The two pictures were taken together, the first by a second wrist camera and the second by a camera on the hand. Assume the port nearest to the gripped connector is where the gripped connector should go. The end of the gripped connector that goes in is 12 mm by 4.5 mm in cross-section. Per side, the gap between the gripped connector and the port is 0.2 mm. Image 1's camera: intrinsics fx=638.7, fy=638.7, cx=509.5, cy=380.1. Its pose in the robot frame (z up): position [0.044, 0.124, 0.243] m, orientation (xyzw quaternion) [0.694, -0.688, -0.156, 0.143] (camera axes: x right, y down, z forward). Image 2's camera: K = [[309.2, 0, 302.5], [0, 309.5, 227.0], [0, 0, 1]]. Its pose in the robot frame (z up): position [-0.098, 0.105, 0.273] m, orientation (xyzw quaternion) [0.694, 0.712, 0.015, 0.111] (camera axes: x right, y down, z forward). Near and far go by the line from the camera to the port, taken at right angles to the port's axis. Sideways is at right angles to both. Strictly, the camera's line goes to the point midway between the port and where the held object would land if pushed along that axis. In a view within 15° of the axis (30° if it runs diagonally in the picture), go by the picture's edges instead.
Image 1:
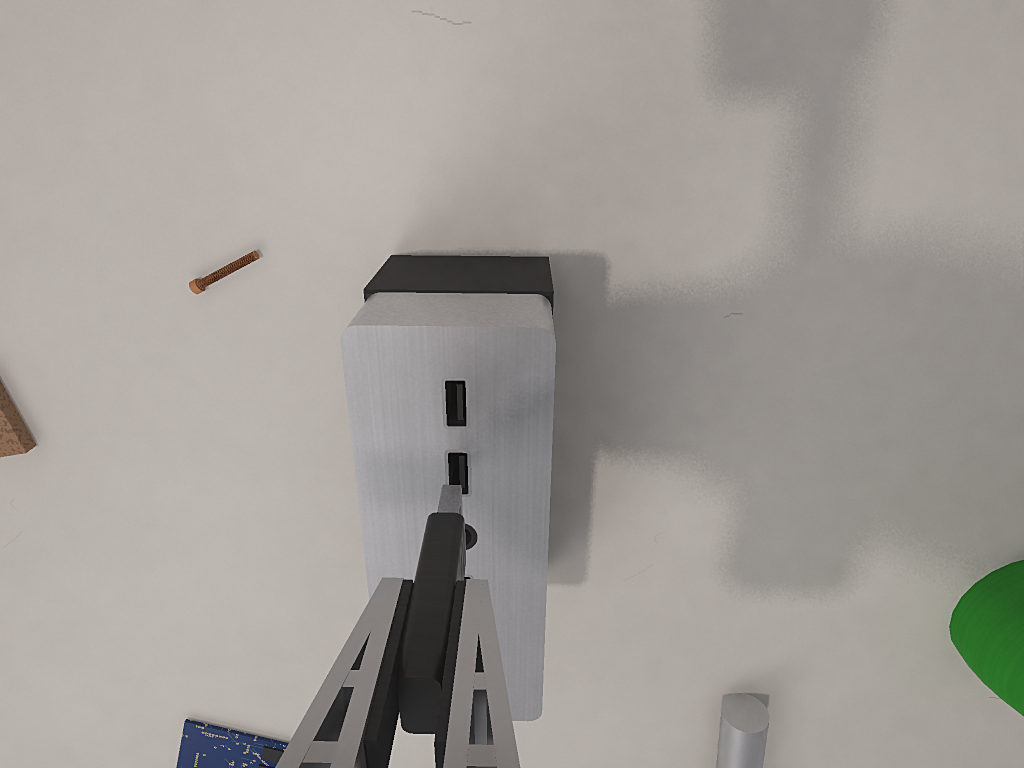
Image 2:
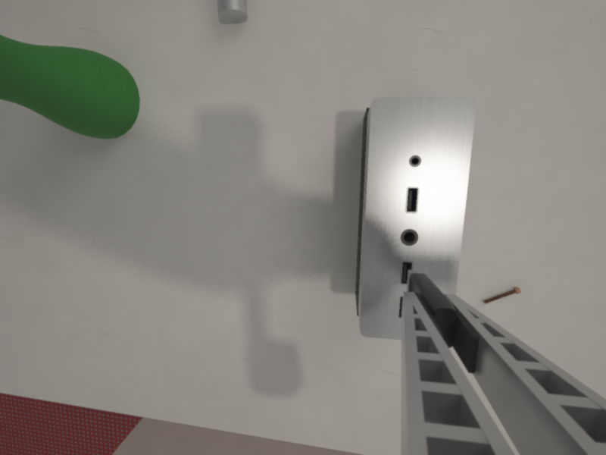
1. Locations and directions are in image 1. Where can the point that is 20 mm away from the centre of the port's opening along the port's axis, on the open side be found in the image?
(450, 522)

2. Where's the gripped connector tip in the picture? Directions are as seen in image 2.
(411, 281)

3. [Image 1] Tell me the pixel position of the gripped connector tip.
(452, 505)

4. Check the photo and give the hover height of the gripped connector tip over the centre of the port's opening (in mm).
13.5

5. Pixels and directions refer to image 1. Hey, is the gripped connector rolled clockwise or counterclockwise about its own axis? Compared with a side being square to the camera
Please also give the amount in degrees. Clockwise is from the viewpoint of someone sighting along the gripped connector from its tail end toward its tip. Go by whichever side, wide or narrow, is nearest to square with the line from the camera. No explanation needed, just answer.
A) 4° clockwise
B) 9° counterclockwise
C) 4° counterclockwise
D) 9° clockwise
B

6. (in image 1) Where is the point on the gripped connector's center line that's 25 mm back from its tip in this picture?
(440, 583)

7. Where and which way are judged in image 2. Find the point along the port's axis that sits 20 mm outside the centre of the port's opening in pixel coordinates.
(414, 286)

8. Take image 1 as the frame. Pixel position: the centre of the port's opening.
(458, 473)

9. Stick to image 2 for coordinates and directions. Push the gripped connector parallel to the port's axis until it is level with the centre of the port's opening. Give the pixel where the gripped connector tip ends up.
(406, 273)

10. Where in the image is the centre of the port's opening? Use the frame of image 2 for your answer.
(406, 273)

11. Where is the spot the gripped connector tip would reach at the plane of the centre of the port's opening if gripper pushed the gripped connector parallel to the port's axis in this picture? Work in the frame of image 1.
(458, 473)

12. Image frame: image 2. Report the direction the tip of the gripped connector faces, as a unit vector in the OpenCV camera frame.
[0.13, -0.13, 0.98]
